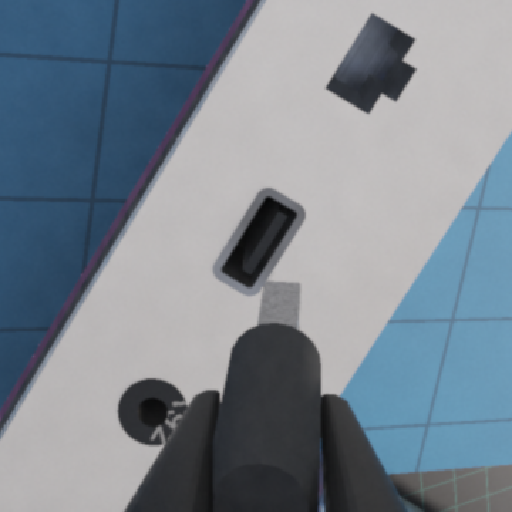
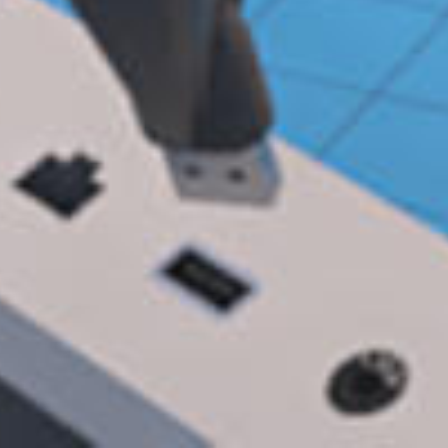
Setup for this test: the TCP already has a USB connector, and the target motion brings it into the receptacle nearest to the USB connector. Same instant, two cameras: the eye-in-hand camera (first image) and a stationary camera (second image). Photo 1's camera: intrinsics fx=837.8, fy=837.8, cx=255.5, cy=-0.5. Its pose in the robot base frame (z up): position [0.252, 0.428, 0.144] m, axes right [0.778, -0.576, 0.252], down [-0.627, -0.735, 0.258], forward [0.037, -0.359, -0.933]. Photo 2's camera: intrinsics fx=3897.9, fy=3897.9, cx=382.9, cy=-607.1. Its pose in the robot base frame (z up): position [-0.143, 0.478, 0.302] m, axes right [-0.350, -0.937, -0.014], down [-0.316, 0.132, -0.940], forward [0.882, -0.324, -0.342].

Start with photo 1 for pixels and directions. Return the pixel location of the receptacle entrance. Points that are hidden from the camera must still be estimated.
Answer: (259, 242)
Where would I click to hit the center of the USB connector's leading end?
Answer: (281, 326)
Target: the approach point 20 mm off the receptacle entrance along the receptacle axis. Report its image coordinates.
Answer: (254, 311)
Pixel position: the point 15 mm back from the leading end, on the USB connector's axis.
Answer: (273, 407)
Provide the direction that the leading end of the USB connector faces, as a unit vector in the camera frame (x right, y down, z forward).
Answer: [0.09, -0.18, 0.98]
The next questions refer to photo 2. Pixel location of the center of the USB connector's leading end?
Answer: (231, 191)
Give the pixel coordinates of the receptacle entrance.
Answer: (206, 280)
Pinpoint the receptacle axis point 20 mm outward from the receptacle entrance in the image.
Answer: (157, 160)
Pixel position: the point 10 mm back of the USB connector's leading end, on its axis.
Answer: (212, 134)
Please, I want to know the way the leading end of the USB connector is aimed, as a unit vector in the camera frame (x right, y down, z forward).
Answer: [0.19, 0.78, 0.60]
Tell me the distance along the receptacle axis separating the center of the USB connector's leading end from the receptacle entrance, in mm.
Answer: 12 mm
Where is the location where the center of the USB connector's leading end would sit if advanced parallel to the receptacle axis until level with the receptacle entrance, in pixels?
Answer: (259, 261)
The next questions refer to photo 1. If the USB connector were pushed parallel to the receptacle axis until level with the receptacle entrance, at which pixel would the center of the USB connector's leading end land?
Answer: (281, 284)
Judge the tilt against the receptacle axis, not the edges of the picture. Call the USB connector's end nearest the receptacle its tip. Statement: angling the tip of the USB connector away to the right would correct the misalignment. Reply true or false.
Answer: false
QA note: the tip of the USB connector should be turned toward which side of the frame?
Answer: Left
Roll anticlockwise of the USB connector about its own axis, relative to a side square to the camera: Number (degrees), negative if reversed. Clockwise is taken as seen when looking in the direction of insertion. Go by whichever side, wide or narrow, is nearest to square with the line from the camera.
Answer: 4
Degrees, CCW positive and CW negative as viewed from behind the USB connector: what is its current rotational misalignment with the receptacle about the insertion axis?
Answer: 30°
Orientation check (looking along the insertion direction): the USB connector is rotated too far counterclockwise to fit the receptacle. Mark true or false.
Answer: True
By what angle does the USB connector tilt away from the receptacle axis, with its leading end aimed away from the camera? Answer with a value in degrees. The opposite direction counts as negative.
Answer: -5
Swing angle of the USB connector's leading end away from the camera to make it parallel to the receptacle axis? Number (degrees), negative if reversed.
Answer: 5
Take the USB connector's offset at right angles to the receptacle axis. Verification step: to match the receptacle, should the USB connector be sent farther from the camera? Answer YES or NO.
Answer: NO
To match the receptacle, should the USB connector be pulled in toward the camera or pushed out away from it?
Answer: Pulled in
